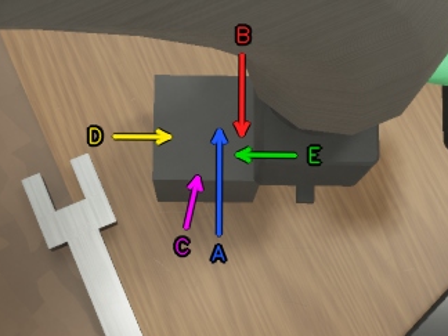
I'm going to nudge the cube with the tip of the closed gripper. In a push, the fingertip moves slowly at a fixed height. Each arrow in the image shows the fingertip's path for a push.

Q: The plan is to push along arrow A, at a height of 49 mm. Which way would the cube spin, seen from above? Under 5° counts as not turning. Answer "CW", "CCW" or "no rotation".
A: CCW
